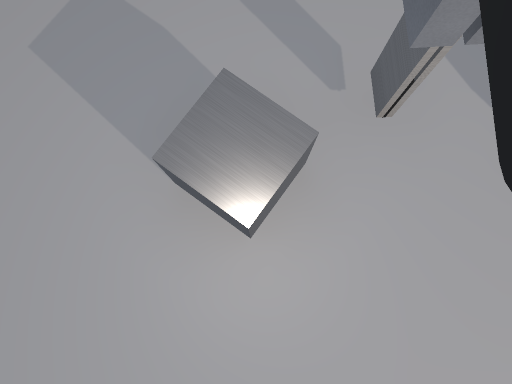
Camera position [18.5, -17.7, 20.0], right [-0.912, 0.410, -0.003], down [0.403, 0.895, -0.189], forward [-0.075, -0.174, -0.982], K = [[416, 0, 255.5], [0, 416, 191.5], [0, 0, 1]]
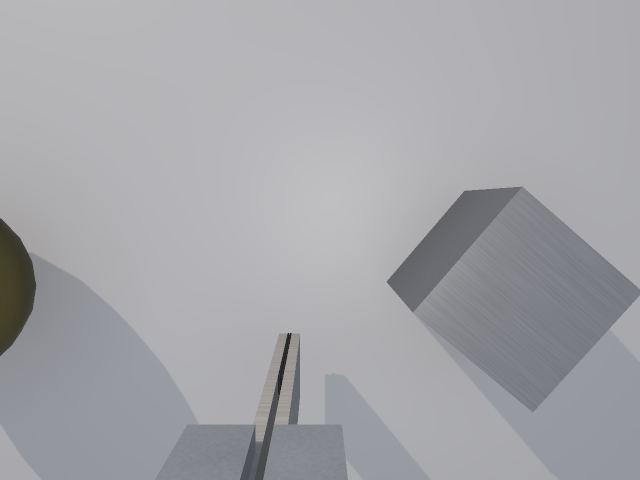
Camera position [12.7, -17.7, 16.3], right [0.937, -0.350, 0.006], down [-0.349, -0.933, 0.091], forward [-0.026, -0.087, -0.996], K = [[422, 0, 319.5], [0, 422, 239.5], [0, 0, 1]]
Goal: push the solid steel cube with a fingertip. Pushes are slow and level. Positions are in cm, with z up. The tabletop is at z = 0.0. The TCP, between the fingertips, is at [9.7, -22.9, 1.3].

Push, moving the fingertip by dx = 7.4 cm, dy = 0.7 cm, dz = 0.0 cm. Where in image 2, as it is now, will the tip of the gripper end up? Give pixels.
[475, 276]

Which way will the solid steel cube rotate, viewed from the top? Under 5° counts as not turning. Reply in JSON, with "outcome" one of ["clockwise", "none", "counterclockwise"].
{"outcome": "clockwise"}
